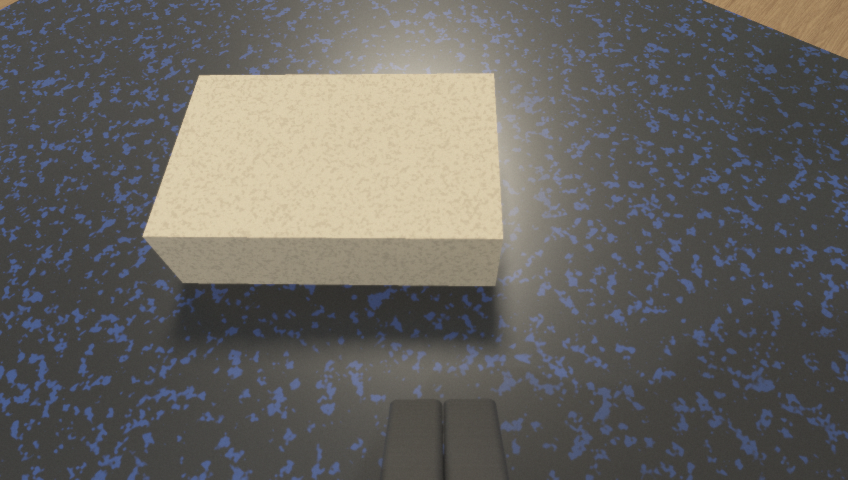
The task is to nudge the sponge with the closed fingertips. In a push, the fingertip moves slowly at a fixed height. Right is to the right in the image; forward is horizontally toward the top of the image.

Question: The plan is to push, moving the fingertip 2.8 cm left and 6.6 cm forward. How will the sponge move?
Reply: It slides along with almost no turn.

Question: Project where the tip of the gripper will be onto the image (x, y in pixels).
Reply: (348, 200)
